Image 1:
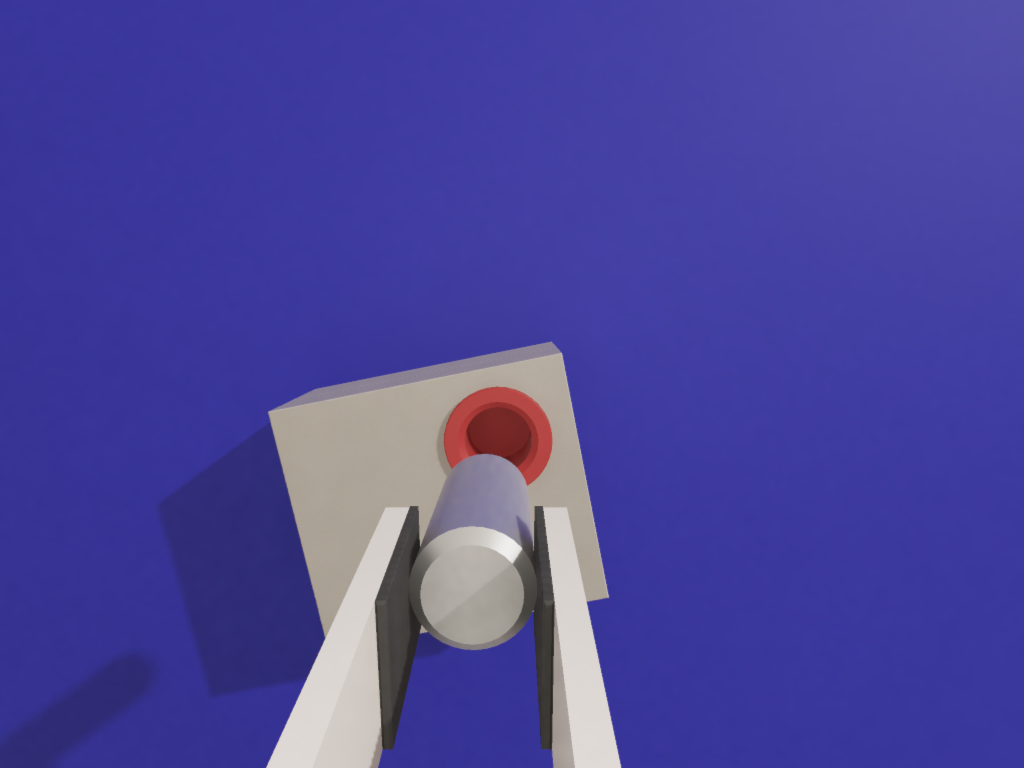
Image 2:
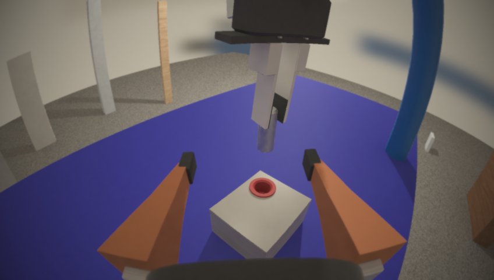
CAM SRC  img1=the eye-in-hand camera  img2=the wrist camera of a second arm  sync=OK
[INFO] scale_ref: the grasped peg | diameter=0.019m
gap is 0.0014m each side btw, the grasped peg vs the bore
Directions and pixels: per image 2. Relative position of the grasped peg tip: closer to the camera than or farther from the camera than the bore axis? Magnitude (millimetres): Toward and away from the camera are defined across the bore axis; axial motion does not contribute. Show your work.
Image 2: leading end at (265, 148), bore at (262, 186)
Image 1: leading end at (485, 493), bore at (498, 441)
Let g be the gap along the axis, d the offset away from image 2's camera, and s the offset to the right in image 2
s ≈ -2.9 mm
In image 2 it looks 41.7 mm out along the axis: 0.71 g + 0.71 d + 0.01 s = 41.7
In image 1 it looks 11.7 mm out along the axis: 0.24 g - 0.73 d + 0.64 s = 11.7
Solving: g = 58.2 mm, d = 0.6 mm
Answer: farther, 0.6 mm

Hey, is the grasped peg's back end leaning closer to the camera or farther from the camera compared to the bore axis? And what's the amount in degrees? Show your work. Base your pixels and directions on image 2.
Leading end at (265, 148)
20 mm back along its center line: (266, 133)
If it were straight, that would be at (266, 133)
The difference has a component of 0.2 px farther from the camera
At about 0.48 px/mm, that's 0.2 / 0.48 = 0.4 mm
Its back end leans asin(0.4 / 20) = 1° that way, so its leading end points closer to the camera
Answer: farther, 1°
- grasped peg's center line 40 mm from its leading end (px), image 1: (475, 569)
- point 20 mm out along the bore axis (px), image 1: (496, 458)
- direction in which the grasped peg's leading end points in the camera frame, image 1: [0.00, -0.10, 1.00]
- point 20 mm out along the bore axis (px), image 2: (264, 175)
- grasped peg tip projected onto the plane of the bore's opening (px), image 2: (260, 186)
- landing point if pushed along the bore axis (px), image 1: (492, 434)
